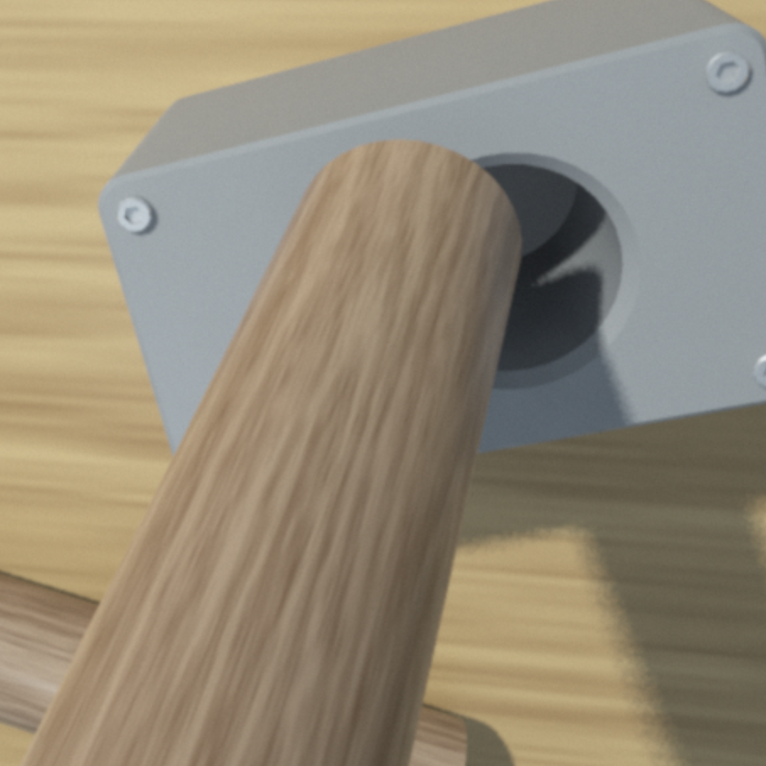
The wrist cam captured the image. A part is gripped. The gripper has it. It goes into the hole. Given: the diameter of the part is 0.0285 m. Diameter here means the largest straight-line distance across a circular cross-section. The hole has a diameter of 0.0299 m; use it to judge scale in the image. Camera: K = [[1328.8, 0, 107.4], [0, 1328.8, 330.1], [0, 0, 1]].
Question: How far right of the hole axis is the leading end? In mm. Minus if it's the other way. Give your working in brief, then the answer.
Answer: Leading end at (405, 240), hole at (508, 274)
Gap along the axis ≈ 12.0 mm
Pushed straight in, it lands at (405, 215)
Its miss has a component of 94.5 px left
Scale that way ≈ 7.61 px/mm
Offset = 94.5 / 7.61 = 12.4 mm
Answer: -12.4
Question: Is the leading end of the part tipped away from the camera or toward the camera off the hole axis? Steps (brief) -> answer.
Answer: Leading end at (405, 240)
50 mm back along its center line: (315, 493)
If it were straight, that would be at (406, 395)
The difference has a component of 98.6 px away from the camera
At about 9.48 px/mm, that's 98.6 / 9.48 = 10.4 mm
Its tail end leans asin(10.4 / 50) = 12° that way, so its leading end points toward the camera
Answer: Toward
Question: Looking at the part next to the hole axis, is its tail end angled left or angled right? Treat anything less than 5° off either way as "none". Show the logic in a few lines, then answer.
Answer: Leading end at (405, 240)
50 mm back along its center line: (315, 493)
If it were straight, that would be at (406, 395)
The difference has a component of 107.9 px left
At about 10.51 px/mm, that's 107.9 / 10.51 = 10.3 mm
Its tail end leans asin(10.3 / 50) = 12° that way, so its leading end points right
Answer: Left
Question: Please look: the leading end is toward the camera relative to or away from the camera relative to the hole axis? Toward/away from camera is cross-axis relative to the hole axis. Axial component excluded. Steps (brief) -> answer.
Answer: Leading end at (405, 240), hole at (508, 274)
Gap along the axis ≈ 12.0 mm
Pushed straight in, it lands at (405, 215)
Its miss has a component of 73.3 px toward the camera
Scale that way ≈ 7.03 px/mm
Offset = 73.3 / 7.03 = 10.4 mm
Answer: Toward
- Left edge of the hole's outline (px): (397, 289)
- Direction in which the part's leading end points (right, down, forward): [0.35, -0.55, 0.76]
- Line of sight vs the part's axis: 32°
